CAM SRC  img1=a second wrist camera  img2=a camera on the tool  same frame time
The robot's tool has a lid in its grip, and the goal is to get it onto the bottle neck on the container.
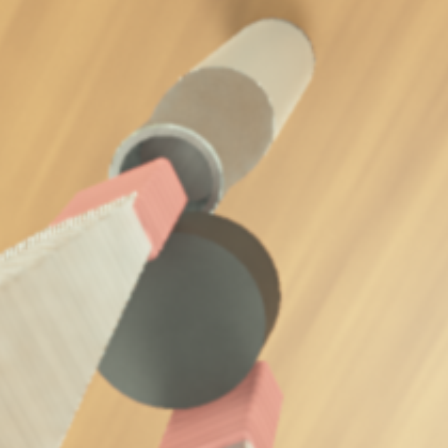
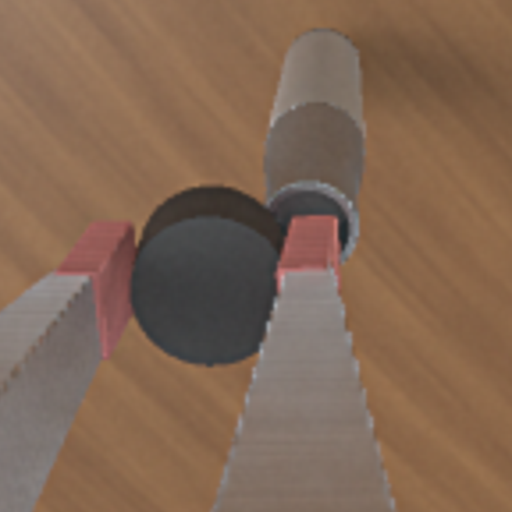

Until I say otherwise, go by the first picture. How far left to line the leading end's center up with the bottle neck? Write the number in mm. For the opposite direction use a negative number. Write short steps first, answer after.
Leading end at [197, 293], bottle neck at [165, 180]
Gap along the axis ≈ 9.5 mm
Pushed straight on, it lands at [209, 271]
Its miss has a component of 38.4 px right
Scale that way ≈ 7.68 px/mm
Offset = 38.4 / 7.68 = 5.0 mm
Answer: +5.0

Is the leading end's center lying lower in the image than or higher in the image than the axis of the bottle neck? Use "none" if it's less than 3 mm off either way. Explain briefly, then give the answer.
Leading end at [197, 293], bottle neck at [165, 180]
Gap along the axis ≈ 9.5 mm
Pushed straight on, it lands at [209, 271]
Its miss has a component of 92.2 px down in the image
Scale that way ≈ 7.34 px/mm
Offset = 92.2 / 7.34 = 12.6 mm
Answer: lower
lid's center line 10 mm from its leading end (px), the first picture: [180, 313]
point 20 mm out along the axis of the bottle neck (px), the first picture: [132, 217]
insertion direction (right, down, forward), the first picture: [-0.07, -0.21, 0.97]
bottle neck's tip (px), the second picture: [309, 229]
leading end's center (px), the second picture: [212, 255]
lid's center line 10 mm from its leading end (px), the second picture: [210, 281]
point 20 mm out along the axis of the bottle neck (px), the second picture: [305, 279]
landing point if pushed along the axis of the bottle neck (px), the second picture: [218, 233]

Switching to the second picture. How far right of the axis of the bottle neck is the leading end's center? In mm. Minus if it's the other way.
-13.1

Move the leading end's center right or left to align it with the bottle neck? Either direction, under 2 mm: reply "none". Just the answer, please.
right

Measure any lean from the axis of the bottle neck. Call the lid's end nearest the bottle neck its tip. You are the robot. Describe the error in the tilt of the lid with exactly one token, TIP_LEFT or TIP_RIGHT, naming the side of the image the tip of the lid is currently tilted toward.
TIP_LEFT

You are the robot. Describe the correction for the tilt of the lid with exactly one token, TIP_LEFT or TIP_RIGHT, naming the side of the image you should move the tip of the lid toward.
TIP_RIGHT
